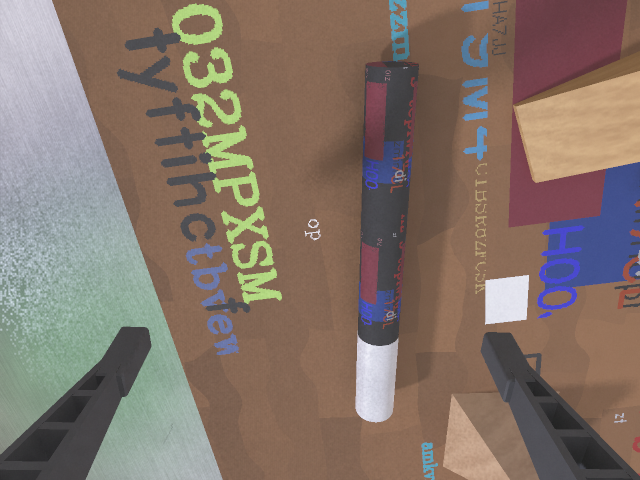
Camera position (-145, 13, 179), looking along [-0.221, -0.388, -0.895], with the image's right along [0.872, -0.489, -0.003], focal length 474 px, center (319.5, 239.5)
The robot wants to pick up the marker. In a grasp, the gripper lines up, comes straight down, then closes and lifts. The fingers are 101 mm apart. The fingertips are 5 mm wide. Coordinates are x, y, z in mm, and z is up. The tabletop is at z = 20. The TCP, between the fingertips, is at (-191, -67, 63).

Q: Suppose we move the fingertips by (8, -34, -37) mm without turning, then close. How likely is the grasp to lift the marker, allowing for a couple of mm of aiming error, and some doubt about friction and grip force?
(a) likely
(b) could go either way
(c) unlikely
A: a

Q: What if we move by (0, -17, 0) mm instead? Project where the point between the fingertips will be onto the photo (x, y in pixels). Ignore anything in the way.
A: (341, 375)

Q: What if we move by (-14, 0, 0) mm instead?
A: (276, 357)
